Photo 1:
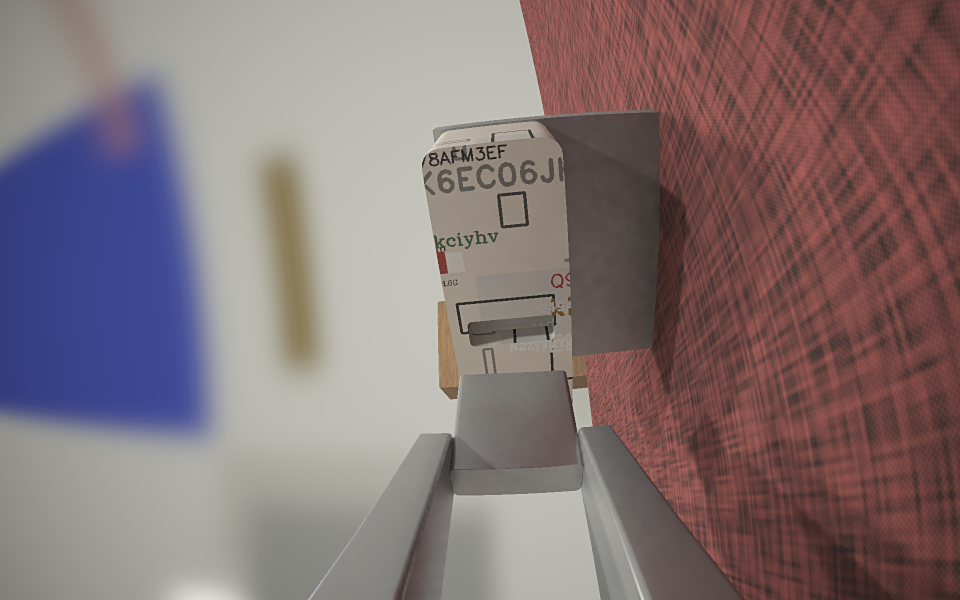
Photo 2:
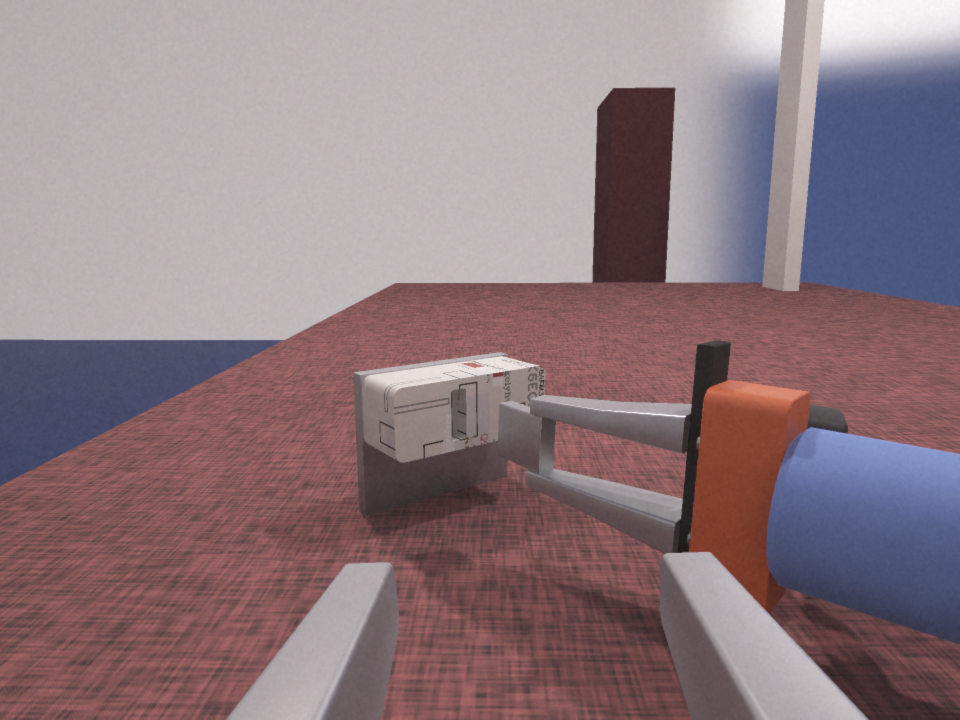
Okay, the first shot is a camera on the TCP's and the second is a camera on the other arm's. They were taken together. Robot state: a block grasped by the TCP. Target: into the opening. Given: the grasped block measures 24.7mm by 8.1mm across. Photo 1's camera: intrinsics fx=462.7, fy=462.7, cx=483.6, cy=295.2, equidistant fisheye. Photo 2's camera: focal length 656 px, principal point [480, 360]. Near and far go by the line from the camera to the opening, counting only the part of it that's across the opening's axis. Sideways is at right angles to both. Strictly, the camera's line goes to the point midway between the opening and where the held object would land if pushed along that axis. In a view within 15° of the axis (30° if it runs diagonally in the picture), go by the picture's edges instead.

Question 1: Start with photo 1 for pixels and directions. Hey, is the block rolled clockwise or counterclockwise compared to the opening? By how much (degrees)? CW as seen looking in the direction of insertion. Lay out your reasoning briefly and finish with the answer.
Across its leading end, its midline runs from [460, 388] to [566, 383]
Matched to the opening, that would run from [461, 390] to [566, 381]
So it's rolled about 3° clockwise
=> Clockwise, 3°
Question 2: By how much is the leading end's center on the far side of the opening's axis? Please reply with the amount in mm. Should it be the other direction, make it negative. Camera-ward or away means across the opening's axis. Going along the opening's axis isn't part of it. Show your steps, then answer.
Photo 1: leading end at [513, 386], opening at [511, 331]
Photo 2: leading end at [505, 428], opening at [458, 414]
Let g be the gap along the axis, d the offset away from photo 1's camera, and s the offset to the right in photo 1
s ≈ -0.1 mm
In photo 1 it looks 12.9 mm out along the axis: 0.54 g + 0.84 d = 12.9
In photo 2 it looks 21.7 mm out along the axis: 0.6 g - 0.73 d + 0.33 s = 21.7
Solving: g = 30.8 mm, d = -4.4 mm
=> -4.4
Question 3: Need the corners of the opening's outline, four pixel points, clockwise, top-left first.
[466, 322], [553, 314], [554, 339], [470, 346]
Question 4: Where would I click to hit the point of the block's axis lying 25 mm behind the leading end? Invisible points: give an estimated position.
[516, 467]
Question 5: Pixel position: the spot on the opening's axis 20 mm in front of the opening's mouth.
[513, 373]
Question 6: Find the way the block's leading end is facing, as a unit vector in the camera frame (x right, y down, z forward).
[0.02, -0.48, 0.88]
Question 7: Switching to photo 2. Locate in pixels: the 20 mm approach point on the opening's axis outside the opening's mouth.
[483, 424]
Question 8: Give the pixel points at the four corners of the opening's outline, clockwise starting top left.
[451, 390], [466, 387], [466, 438], [451, 441]
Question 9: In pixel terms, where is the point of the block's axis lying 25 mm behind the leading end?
[542, 442]
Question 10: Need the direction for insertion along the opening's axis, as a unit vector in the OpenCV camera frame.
[-0.58, -0.16, 0.80]
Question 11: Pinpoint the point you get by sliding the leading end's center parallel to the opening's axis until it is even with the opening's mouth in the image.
[466, 413]
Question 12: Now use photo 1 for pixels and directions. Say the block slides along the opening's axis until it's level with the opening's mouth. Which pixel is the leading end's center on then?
[510, 317]
